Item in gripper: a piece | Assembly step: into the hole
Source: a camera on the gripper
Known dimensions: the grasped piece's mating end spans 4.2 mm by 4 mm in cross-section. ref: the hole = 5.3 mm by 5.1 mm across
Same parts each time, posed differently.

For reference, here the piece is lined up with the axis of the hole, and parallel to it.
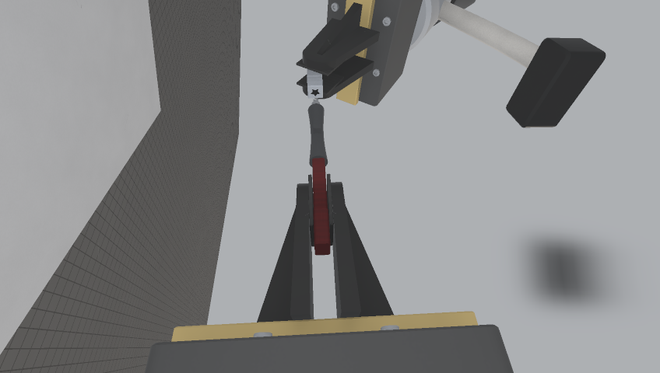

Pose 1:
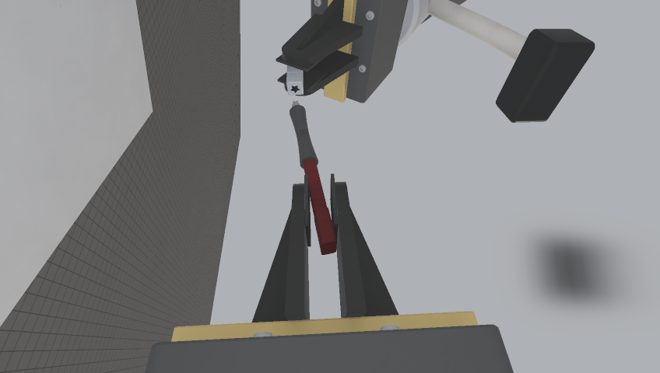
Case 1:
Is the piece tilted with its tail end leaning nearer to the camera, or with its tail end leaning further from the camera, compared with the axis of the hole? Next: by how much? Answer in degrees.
0.8° nearer
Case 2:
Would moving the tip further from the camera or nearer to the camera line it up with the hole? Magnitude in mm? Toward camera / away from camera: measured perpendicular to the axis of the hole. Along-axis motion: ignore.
3.5 mm nearer
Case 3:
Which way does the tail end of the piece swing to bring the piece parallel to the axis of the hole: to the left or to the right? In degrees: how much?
9.2° left
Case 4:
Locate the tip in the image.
[295, 103]
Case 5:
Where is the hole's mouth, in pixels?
[295, 88]

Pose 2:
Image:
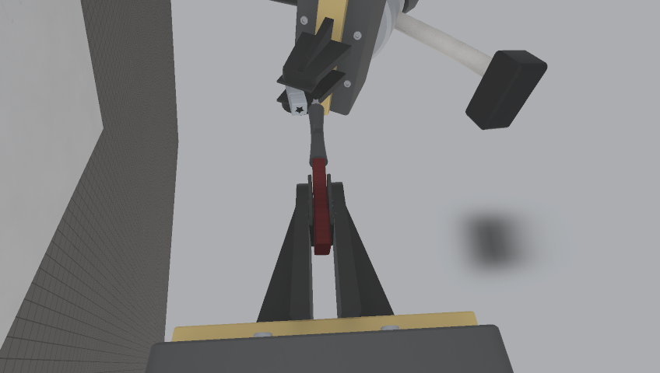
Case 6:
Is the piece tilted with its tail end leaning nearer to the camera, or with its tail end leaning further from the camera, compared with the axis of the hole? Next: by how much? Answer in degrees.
2.8° nearer
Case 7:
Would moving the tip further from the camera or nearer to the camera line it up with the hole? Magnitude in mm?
3.1 mm further
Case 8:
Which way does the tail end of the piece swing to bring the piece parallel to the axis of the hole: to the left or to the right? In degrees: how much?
9.6° right
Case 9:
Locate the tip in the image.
[315, 101]
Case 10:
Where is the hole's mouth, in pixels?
[299, 109]

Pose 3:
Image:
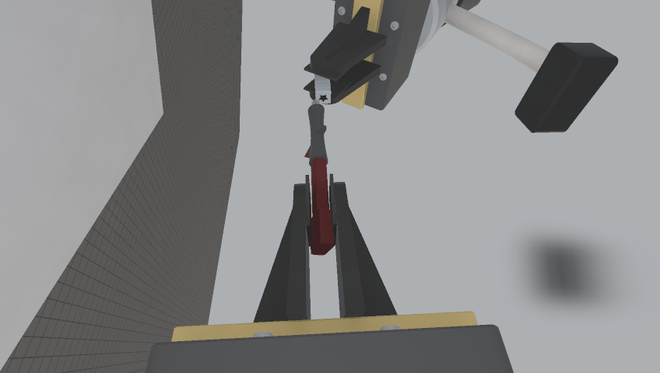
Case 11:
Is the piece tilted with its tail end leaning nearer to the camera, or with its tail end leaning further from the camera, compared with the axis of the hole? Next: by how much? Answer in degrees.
0.0°
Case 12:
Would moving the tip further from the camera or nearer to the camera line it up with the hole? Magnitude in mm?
0.3 mm further
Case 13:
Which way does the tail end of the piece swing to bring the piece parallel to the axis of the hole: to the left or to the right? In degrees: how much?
0.0°
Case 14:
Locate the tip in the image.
[315, 101]
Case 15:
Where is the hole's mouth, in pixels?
[323, 98]
